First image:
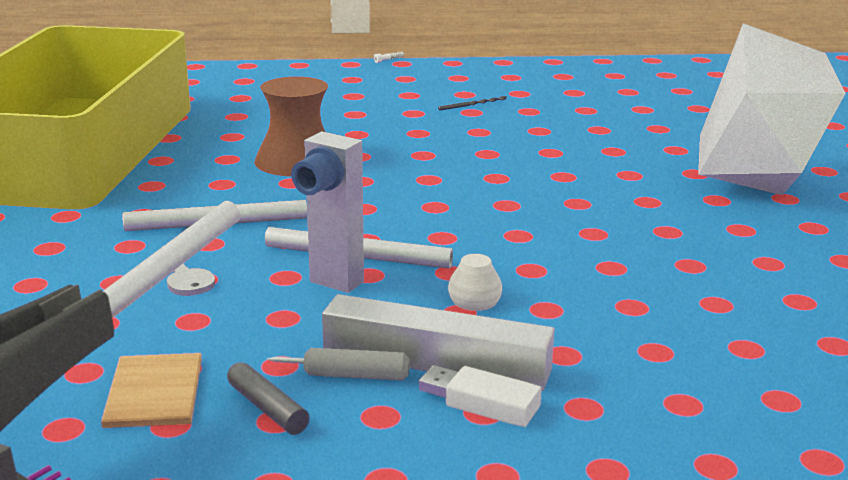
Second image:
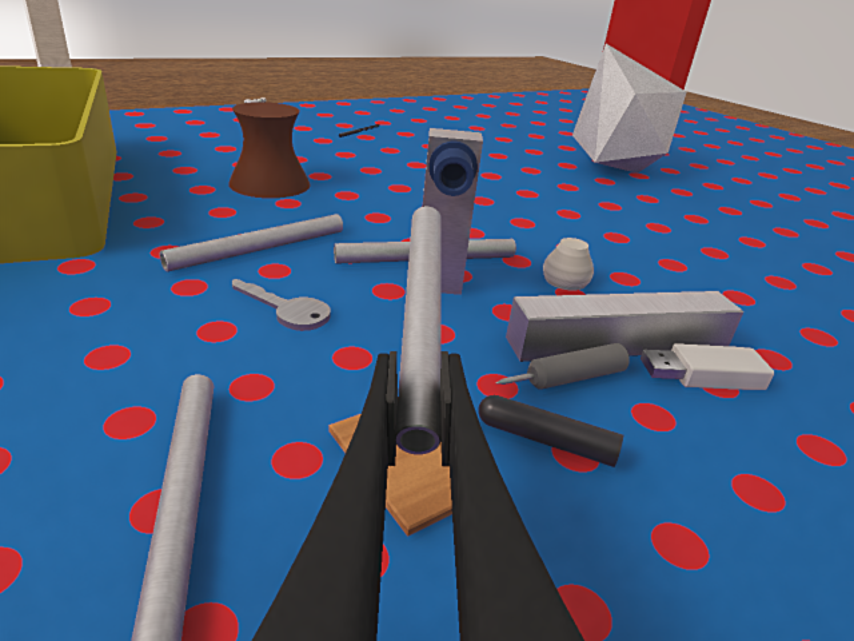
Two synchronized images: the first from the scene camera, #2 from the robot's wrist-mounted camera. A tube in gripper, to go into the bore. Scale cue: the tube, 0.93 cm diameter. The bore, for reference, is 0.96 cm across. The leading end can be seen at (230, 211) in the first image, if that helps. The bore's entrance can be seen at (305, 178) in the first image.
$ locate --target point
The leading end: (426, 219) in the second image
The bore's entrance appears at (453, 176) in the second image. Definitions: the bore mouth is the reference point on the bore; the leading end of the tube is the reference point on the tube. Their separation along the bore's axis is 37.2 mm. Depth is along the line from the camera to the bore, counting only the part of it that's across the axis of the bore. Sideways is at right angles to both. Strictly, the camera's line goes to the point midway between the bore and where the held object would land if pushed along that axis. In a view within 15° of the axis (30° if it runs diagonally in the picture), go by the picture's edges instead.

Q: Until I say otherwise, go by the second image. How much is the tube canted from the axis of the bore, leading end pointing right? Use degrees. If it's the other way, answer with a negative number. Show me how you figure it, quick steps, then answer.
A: Leading end at (426, 219)
50 mm back along its center line: (422, 319)
If it were straight, that would be at (422, 296)
The difference has a component of 0.7 px left
At about 4.04 px/mm, that's 0.7 / 4.04 = 0.2 mm
Its rear end leans asin(0.2 / 50) = 0° that way
=> 0
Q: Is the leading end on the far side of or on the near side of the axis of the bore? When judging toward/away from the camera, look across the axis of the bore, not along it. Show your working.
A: The second image: leading end at (426, 219), bore at (453, 176)
The first image: leading end at (230, 211), bore at (305, 178)
Let g be the gap along the axis, d the offset away from the second image's camera, and s the offset to the right in the second image
s ≈ -9.3 mm
In the second image it looks 12.4 mm out along the axis: 0.31 g + 0.95 d + 0.06 s = 12.4
In the first image it looks 31.5 mm out along the axis: 0.67 g + 0.35 d - 0.66 s = 31.5
Solving: g = 37.0 mm, d = 1.6 mm
=> Far side
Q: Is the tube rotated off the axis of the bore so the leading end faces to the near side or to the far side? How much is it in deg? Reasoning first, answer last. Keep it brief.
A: Leading end at (426, 219)
50 mm back along its center line: (422, 319)
If it were straight, that would be at (422, 296)
The difference has a component of 23.4 px to the far side
At about 3.49 px/mm, that's 23.4 / 3.49 = 6.7 mm
Its rear end leans asin(6.7 / 50) = 8° that way, so its leading end points to the near side
=> Near side, 8°
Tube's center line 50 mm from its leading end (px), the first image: (143, 277)
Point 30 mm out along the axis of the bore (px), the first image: (260, 203)
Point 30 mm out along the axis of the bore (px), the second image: (455, 205)
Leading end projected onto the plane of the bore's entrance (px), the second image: (428, 181)
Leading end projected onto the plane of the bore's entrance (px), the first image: (288, 180)
